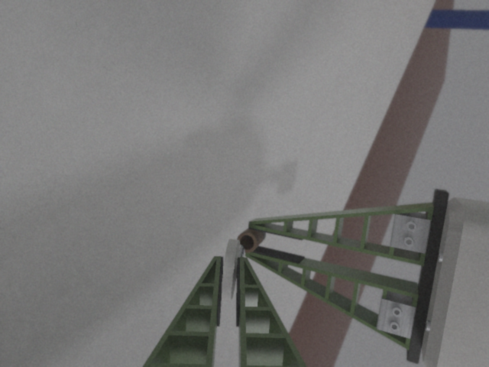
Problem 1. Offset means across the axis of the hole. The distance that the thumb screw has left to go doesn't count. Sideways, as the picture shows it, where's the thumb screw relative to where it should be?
Too far left

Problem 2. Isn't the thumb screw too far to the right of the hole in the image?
No

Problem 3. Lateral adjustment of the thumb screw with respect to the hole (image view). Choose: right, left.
Right

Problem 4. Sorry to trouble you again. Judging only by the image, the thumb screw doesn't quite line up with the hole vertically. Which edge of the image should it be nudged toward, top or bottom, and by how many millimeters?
Top, 2 mm

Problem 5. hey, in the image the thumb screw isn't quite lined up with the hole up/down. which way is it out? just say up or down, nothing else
down

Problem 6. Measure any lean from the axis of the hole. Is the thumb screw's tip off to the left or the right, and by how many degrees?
The left, 11°

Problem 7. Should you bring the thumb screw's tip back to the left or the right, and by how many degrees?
The right, 11°
